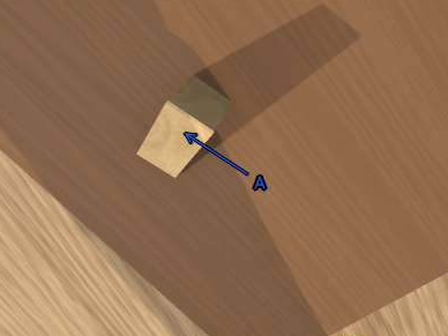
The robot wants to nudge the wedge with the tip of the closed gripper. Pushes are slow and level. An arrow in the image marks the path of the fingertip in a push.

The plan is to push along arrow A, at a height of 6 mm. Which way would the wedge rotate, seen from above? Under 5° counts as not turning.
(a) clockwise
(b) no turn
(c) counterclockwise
a
